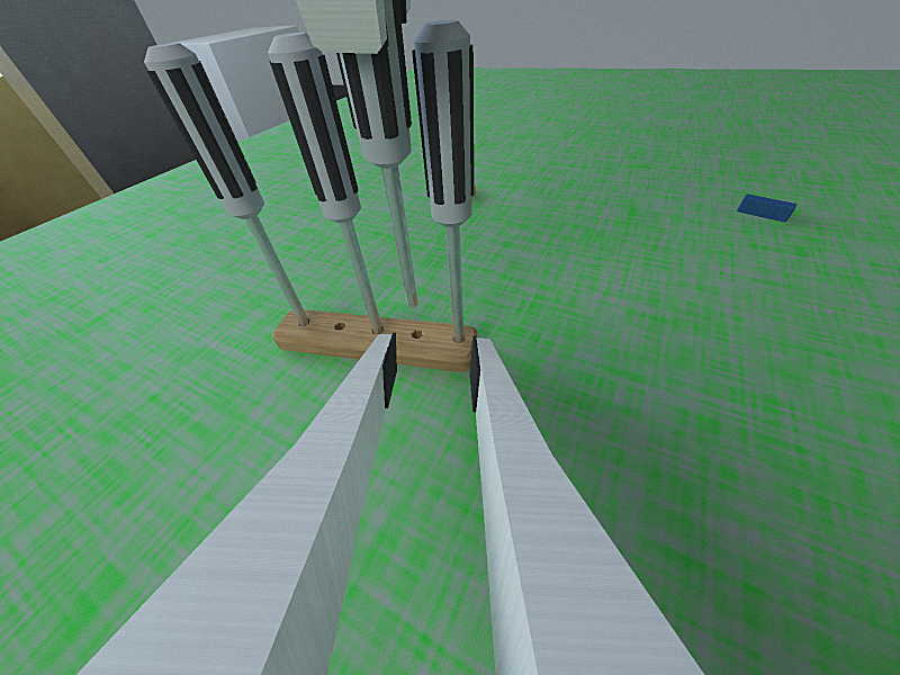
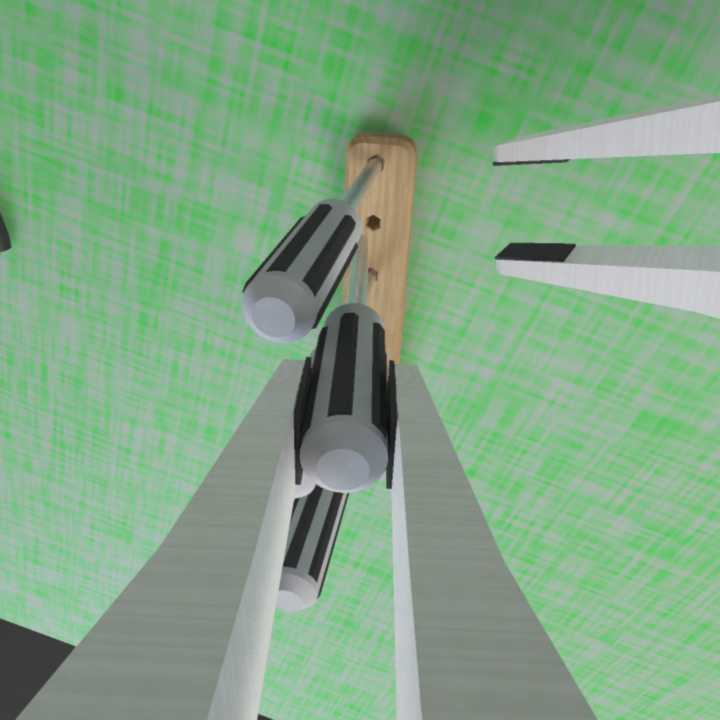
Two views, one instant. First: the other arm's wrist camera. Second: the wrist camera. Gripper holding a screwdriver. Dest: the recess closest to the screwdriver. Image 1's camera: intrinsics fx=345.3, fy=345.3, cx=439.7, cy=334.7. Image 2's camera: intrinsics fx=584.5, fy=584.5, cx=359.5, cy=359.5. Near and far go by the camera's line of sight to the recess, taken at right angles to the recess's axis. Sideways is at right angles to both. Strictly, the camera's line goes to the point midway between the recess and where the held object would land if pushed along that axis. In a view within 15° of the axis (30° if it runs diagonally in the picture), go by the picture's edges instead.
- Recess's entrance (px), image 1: (417, 334)
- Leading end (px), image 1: (412, 304)
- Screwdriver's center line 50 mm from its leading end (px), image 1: (397, 213)
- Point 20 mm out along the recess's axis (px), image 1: (411, 304)
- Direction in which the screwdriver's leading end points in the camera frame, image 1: [0.04, 0.56, 0.83]
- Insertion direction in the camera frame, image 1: [0.08, 0.69, 0.72]
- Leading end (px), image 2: (361, 240)
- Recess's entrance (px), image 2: (373, 222)
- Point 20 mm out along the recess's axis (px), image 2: (363, 241)
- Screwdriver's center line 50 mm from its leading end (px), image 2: (356, 296)
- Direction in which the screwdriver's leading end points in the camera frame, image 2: [0.03, -0.48, 0.88]
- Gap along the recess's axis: 19.6 mm
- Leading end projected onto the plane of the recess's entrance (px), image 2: (371, 222)
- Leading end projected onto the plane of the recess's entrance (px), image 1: (417, 333)
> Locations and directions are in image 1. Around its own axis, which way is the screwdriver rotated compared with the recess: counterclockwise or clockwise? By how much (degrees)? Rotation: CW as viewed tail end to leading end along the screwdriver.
Counterclockwise, 1°
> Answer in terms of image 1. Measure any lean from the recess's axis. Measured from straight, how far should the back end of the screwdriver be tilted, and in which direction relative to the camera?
10°, away from the camera
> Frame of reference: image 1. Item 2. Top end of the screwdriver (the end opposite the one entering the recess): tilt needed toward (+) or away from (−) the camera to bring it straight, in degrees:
-10°
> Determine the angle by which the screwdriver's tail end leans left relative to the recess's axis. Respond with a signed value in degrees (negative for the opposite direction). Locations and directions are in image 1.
0
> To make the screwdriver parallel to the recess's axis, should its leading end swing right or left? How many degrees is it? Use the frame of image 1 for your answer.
0°
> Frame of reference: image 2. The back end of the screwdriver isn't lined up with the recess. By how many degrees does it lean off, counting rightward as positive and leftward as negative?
+7°
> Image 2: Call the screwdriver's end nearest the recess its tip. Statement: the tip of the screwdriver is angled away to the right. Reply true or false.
false
